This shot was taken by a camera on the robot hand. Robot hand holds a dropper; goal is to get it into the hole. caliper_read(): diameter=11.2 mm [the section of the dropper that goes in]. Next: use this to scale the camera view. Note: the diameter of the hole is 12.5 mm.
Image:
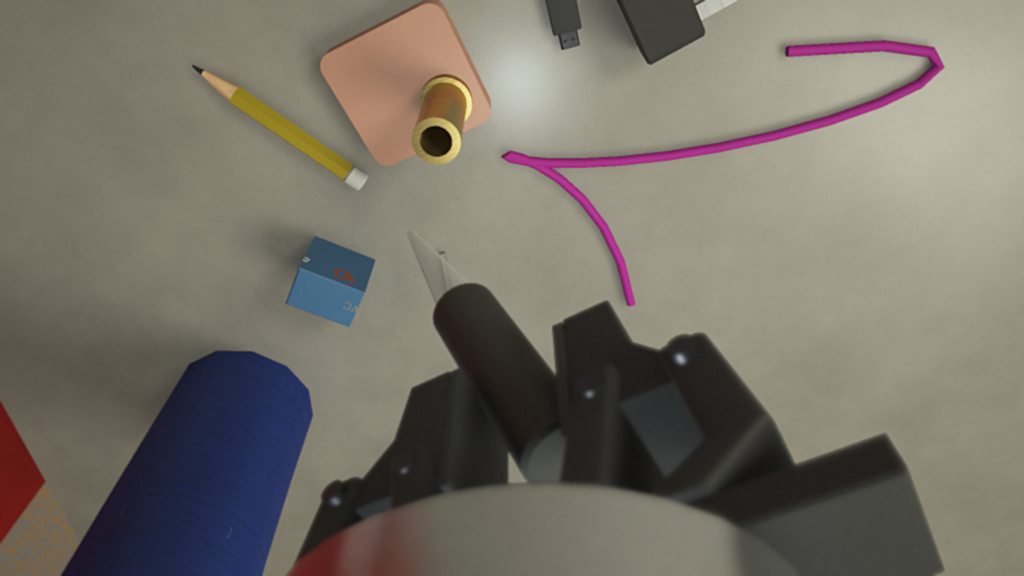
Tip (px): x=410, y=233
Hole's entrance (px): x=436, y=141
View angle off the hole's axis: 21.8°
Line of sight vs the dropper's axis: 29.7°
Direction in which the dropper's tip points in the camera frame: [-0.40, -0.48, 0.78]
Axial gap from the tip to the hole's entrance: 75 mm
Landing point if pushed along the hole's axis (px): x=435, y=139
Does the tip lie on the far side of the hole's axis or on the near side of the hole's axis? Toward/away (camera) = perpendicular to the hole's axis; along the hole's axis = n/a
Near side
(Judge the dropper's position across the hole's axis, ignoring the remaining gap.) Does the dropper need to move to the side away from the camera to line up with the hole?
Yes
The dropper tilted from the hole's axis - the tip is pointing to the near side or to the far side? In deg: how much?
8.8° to the far side
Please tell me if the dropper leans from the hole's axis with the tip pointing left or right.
Left
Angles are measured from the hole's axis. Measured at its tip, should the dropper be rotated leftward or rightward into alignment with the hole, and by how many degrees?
Rightward, 21.8°
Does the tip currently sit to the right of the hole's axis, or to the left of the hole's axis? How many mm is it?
1 mm left
